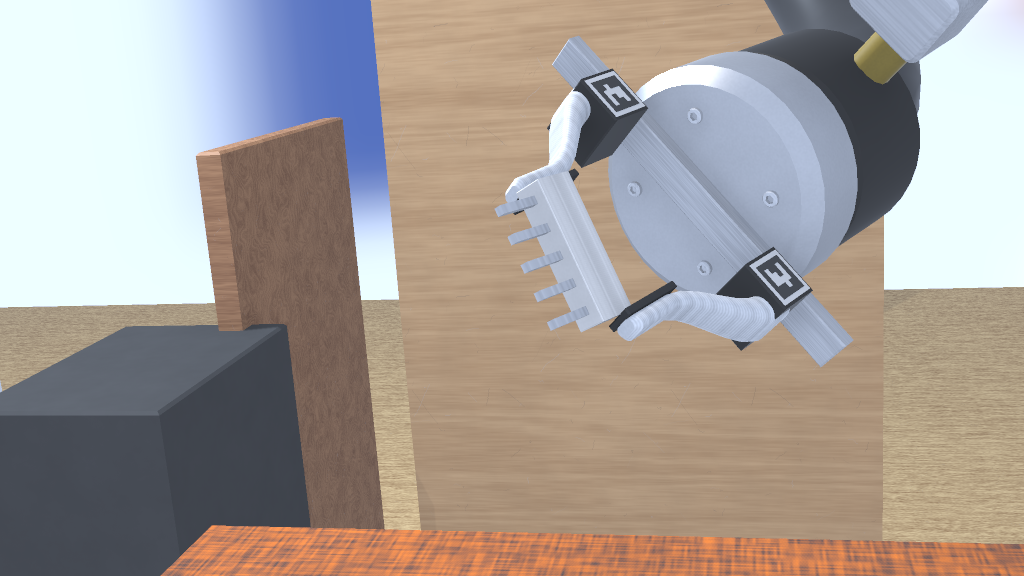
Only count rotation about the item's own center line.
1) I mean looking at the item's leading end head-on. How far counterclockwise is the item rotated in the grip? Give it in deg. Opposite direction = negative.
-16.5
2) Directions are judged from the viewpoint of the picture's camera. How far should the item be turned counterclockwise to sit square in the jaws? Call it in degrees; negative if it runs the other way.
16.5
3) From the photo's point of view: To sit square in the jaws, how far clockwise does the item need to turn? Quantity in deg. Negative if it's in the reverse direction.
-16.5
